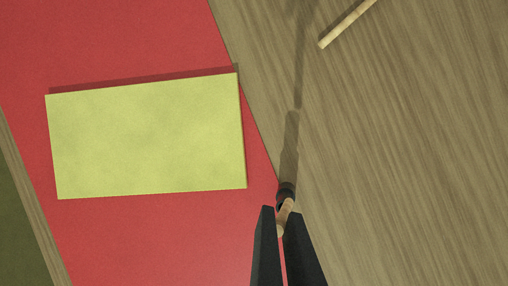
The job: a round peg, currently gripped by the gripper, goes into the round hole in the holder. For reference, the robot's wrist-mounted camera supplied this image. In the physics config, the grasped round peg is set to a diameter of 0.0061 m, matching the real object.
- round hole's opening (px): (283, 207)
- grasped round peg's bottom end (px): (288, 202)
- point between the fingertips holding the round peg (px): (277, 222)
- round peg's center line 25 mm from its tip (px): (285, 211)
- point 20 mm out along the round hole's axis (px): (282, 217)
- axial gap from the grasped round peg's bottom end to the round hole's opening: 2.9 mm
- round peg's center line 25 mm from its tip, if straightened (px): (287, 213)
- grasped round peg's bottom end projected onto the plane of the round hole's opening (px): (289, 201)
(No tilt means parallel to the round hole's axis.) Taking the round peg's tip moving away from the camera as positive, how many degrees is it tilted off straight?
3°
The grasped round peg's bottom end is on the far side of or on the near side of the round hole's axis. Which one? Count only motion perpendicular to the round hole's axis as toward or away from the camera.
near side
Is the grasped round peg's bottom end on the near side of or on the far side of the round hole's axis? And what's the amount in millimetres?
near side, 5.3 mm
